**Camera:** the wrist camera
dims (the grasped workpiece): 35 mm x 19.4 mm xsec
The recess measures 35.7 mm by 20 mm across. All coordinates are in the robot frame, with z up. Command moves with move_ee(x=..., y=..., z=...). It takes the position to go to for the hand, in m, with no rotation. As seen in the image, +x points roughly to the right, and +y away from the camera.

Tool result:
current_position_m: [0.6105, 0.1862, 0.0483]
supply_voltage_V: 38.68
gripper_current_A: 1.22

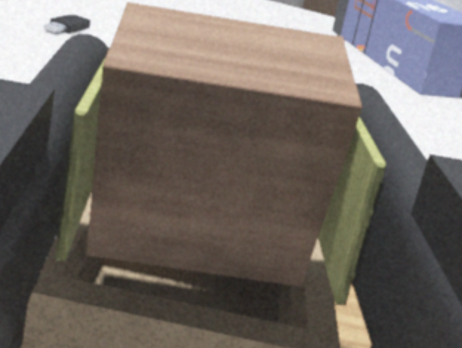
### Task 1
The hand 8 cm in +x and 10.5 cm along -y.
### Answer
move_ee(x=0.6905, y=0.0812, z=0.0483)
